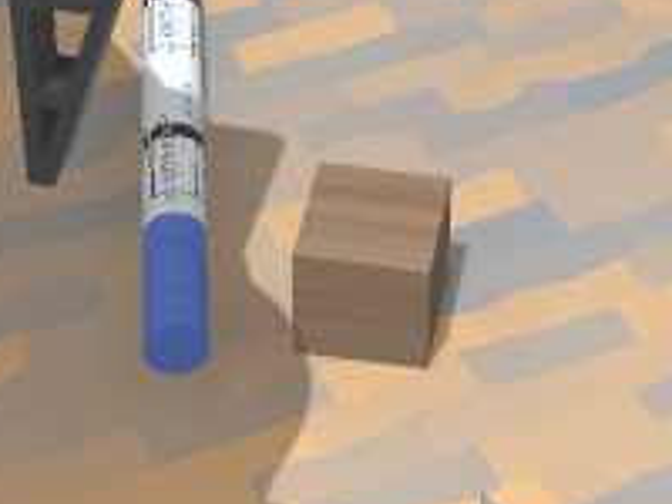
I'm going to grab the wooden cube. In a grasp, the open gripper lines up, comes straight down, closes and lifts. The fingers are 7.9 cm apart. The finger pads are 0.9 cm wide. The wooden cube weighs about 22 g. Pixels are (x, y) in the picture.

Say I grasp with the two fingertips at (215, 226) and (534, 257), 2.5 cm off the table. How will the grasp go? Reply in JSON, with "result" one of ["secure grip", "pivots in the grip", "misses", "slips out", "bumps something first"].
{"result": "secure grip"}
